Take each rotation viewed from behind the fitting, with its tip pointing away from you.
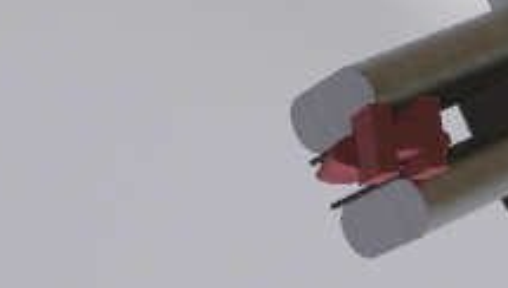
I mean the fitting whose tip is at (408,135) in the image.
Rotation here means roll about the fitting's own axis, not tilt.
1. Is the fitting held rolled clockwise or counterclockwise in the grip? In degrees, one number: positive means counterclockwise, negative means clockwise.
17.6
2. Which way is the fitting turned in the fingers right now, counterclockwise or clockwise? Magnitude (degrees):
counterclockwise, 17.6 degrees
